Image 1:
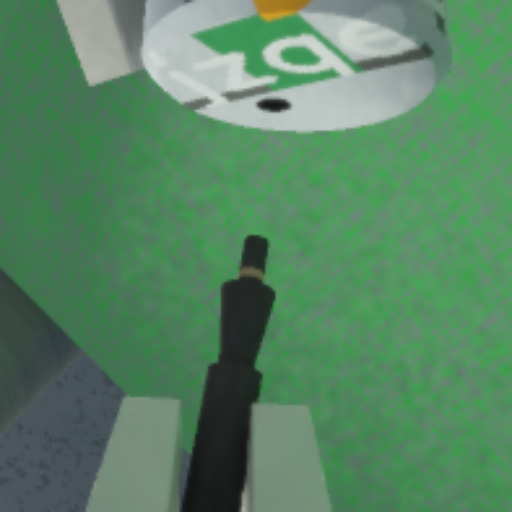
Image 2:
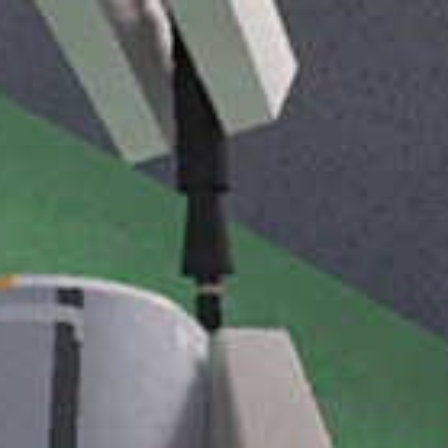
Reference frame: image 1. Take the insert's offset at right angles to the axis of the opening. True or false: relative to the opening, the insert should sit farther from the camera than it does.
False
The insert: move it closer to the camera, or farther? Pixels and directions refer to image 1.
Closer
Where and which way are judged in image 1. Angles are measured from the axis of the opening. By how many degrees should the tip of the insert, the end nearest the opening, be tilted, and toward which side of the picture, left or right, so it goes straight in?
6.0° to the left
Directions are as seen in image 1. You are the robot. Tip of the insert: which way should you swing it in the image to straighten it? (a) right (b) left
b
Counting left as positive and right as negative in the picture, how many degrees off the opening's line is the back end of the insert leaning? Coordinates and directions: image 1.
6.0°
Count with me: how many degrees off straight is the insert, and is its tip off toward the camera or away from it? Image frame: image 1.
16.3 degrees, away from the camera.
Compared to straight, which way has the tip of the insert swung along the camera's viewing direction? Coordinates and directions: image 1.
Away from the camera
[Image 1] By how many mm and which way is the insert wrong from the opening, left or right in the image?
1.7 mm left
